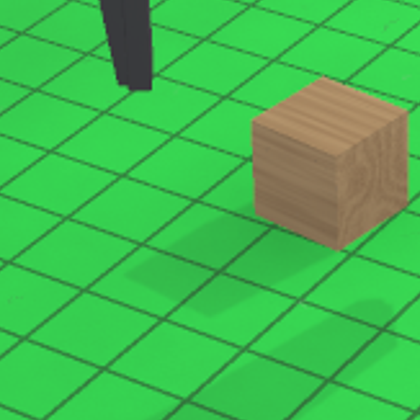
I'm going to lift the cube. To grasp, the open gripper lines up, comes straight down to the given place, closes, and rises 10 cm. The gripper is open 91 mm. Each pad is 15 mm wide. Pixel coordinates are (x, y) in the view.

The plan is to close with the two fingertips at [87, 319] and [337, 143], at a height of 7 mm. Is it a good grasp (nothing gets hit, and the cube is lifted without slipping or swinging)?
Yes.
